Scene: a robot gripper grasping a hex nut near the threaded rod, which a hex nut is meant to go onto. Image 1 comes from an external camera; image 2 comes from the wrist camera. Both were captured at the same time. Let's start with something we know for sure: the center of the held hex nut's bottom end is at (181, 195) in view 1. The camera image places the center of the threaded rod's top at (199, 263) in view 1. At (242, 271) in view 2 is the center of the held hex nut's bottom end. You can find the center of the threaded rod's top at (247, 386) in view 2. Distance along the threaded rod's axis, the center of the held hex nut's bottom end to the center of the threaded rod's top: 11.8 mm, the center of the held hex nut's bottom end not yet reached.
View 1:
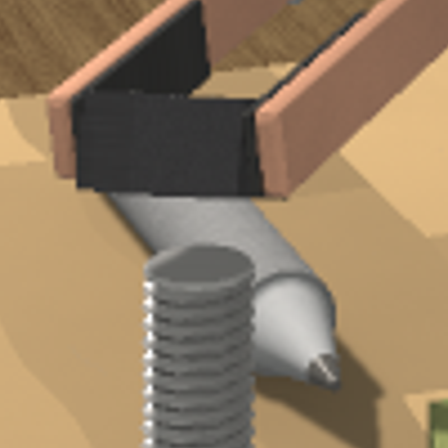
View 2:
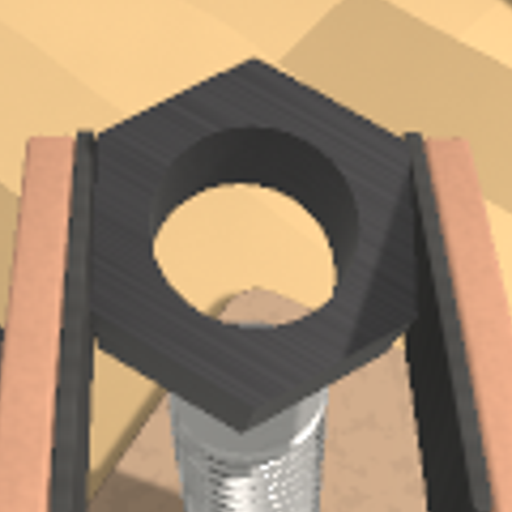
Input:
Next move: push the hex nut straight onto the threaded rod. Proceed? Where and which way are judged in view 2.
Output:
No. Swing the hex nut's top 5° left and 19° farther from the camera, pivoting on its leading end. Shift the hex nut 5.1 mm closer to the camera. Then push it straight on.
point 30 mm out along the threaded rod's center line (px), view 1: (200, 58)
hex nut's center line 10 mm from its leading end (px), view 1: (188, 122)
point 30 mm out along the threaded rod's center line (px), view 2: (238, 188)
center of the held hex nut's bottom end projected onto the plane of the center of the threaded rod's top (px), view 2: (245, 340)
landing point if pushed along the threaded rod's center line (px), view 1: (181, 276)
